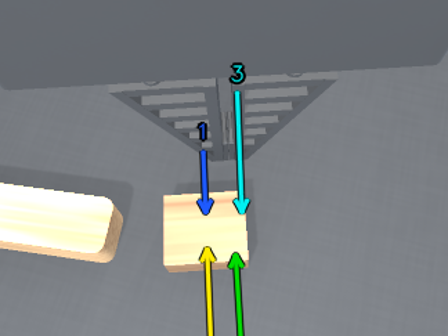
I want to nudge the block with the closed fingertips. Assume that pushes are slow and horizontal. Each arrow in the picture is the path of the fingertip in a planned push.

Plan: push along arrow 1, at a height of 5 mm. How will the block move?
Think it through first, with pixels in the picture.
The push goes from [203, 152] to [205, 212].
In the picture, it goes mostly down.
The center of mass is at [206, 231].
The push's line passes through the center of mass.
Pushing down, through the center of mass, slides it with almost no turn.
Answer: It slides along with almost no turn.
